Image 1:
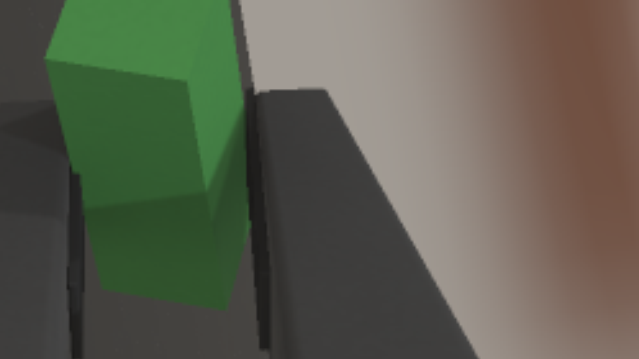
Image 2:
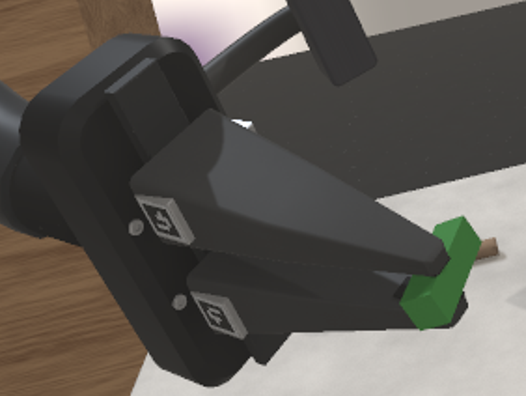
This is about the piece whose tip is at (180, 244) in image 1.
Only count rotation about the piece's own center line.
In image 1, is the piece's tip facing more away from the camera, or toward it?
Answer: away
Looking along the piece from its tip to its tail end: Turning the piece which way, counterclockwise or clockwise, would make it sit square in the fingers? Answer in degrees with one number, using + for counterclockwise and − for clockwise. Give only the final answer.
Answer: -16.8
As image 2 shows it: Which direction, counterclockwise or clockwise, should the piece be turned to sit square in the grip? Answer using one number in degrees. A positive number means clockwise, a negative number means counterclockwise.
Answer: +16.8
